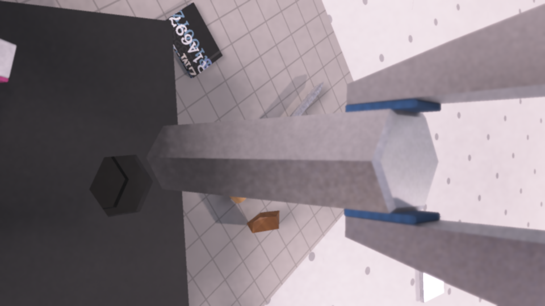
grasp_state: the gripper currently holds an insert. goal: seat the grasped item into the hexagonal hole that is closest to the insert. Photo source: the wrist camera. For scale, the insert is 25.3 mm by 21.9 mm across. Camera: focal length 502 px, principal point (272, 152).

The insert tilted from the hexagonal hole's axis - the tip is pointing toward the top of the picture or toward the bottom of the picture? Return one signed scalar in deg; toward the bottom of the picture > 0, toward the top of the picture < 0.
0.0

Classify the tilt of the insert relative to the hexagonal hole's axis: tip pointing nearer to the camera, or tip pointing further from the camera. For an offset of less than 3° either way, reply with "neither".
neither

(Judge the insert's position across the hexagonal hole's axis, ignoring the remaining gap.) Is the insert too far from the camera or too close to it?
Too far from the camera, by 7 mm.

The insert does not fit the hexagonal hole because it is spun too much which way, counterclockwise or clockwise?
clockwise

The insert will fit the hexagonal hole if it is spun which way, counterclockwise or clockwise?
counterclockwise

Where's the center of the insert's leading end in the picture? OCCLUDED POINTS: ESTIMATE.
(176, 157)

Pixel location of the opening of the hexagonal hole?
(122, 185)

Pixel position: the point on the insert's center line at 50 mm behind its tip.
(270, 159)

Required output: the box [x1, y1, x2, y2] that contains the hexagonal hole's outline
[91, 154, 151, 216]

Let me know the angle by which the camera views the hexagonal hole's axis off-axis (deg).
25.9°

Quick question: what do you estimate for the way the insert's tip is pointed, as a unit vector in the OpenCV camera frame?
[-0.67, 0.00, 0.74]

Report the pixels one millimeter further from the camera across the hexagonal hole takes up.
2.4

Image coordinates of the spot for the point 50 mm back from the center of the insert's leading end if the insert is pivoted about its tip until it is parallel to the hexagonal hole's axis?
(270, 159)

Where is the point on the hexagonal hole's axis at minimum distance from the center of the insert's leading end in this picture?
(158, 189)

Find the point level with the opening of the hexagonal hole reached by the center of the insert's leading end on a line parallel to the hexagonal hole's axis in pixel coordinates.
(140, 157)
